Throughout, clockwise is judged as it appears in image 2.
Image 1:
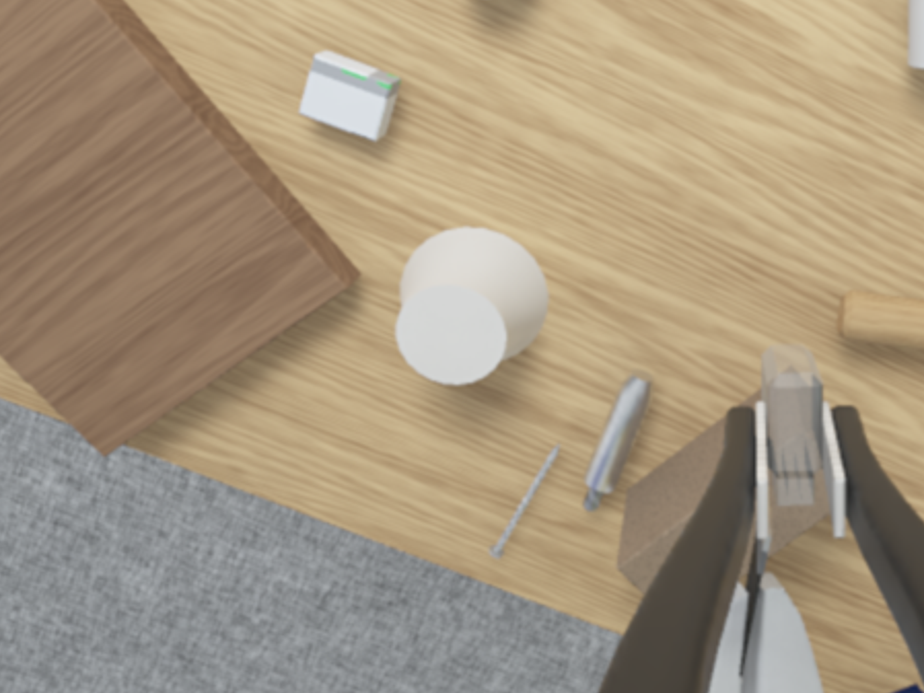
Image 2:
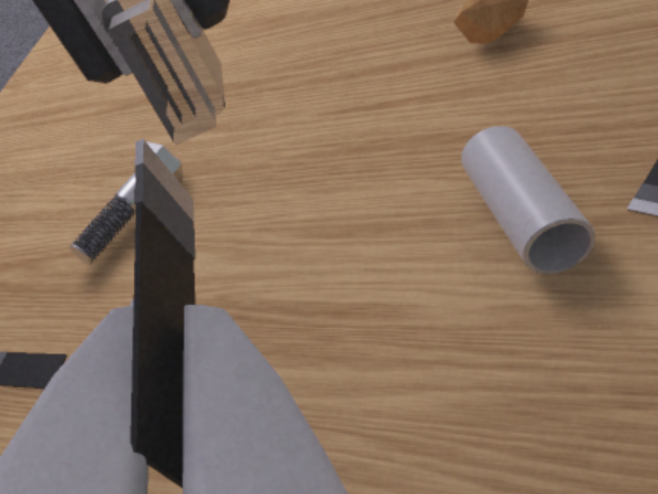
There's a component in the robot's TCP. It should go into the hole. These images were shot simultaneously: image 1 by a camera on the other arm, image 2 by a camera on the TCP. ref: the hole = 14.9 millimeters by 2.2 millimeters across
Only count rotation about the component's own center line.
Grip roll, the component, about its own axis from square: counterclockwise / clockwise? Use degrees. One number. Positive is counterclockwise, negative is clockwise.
27
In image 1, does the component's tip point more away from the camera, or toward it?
toward
